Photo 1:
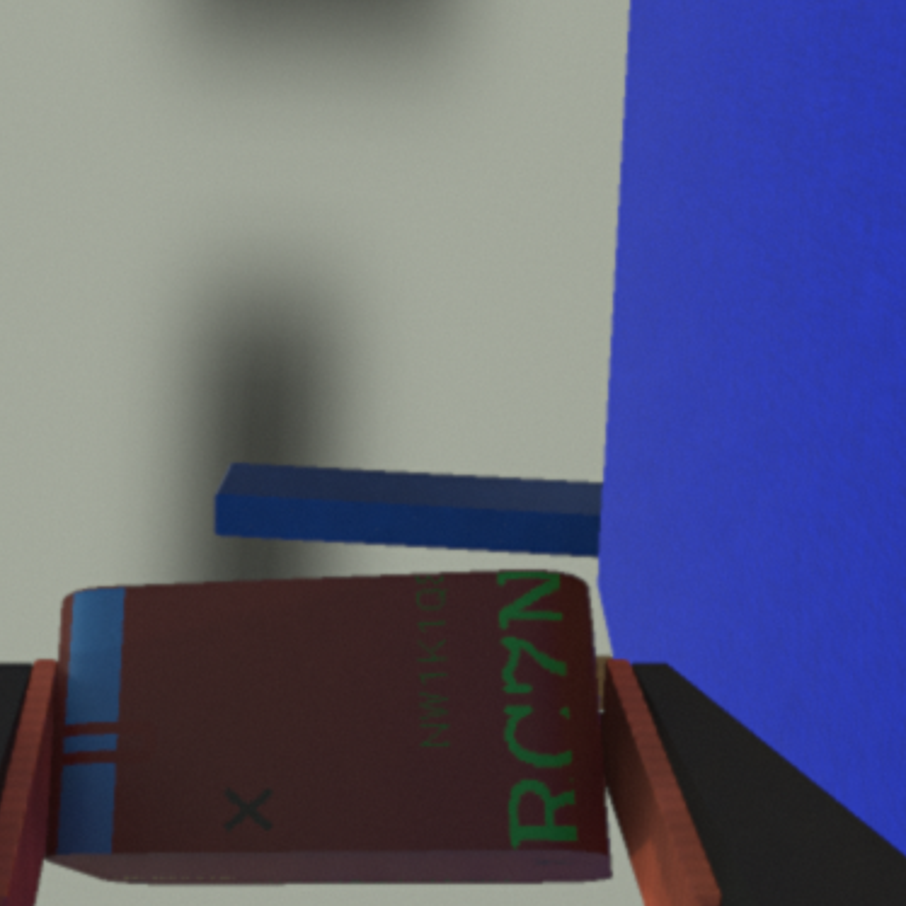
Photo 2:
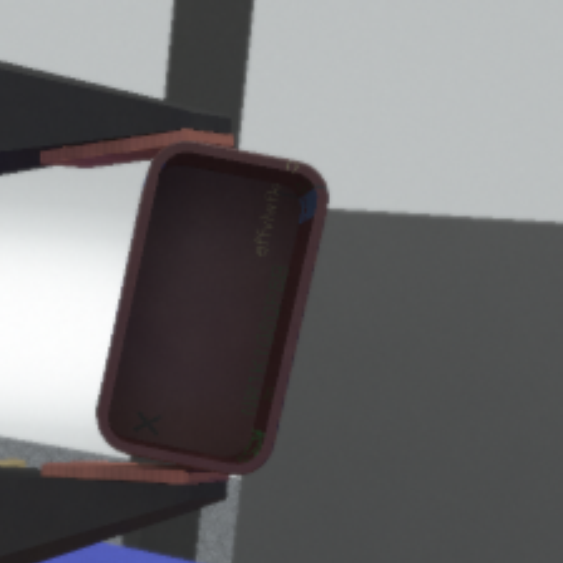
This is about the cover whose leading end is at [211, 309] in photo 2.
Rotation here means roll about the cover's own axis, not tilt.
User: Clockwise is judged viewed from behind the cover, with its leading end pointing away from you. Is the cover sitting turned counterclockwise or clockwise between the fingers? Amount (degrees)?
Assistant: Counterclockwise, 12°
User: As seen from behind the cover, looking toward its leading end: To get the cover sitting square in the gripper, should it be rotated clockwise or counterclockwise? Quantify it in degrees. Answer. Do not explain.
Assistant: Clockwise, 12°
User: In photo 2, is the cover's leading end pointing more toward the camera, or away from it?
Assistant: Toward
